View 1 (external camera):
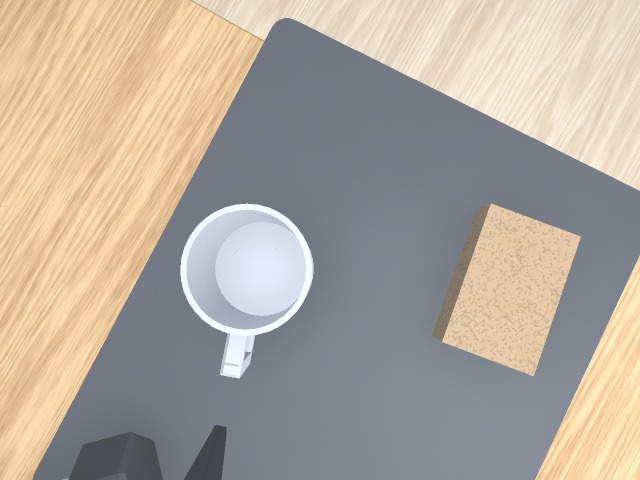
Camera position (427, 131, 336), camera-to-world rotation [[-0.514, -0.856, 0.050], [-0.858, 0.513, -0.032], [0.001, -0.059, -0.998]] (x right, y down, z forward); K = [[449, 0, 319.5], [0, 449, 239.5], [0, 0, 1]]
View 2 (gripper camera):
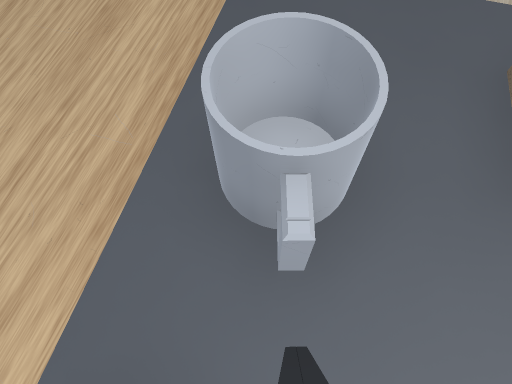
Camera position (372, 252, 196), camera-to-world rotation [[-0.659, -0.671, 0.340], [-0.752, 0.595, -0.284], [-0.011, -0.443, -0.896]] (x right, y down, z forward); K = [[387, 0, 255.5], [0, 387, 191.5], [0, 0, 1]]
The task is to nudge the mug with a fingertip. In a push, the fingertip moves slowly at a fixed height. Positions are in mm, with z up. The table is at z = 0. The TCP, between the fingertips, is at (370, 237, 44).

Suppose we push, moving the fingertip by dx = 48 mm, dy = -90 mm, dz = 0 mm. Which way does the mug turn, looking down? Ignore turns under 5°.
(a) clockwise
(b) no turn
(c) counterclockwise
c

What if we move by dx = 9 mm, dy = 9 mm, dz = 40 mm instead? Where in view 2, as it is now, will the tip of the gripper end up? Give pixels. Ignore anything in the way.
(260, 341)

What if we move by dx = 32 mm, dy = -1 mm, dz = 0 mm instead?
(240, 288)

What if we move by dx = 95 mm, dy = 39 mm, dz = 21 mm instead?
(43, 218)

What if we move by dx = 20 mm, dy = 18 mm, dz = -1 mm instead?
(222, 346)
